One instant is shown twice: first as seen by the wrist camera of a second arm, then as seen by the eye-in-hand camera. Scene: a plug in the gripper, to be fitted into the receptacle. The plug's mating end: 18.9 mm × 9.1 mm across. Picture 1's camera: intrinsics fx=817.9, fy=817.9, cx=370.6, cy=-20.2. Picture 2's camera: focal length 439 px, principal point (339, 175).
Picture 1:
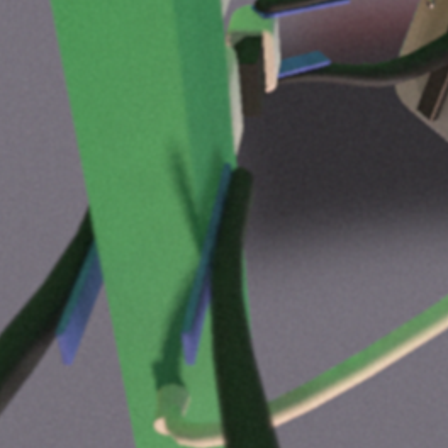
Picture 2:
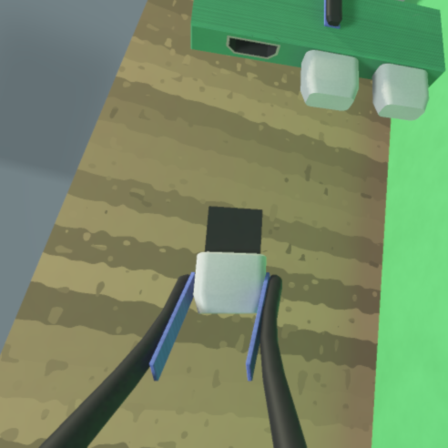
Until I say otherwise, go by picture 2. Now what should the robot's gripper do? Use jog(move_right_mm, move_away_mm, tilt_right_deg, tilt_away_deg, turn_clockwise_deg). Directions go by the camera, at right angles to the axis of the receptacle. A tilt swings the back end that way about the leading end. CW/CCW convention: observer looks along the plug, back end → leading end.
jog(2.0, -1.7, 0, 0, 0)
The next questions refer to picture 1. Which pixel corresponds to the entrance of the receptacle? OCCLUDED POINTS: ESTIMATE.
(207, 258)
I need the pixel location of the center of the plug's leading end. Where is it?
(243, 90)
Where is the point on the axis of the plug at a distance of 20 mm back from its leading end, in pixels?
(252, 55)
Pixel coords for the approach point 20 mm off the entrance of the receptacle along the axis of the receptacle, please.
(222, 196)
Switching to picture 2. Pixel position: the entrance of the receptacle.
(252, 48)
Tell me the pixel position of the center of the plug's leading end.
(235, 210)
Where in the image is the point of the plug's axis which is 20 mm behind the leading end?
(231, 265)
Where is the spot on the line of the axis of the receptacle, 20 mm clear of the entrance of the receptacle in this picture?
(249, 91)
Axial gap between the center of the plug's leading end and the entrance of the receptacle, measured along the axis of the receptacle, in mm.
68.8 mm
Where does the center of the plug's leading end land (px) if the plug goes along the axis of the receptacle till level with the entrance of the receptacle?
(247, 50)
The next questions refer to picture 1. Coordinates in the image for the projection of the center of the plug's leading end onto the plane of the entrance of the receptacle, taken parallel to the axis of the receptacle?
(200, 264)
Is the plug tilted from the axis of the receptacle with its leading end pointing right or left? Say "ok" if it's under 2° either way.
ok
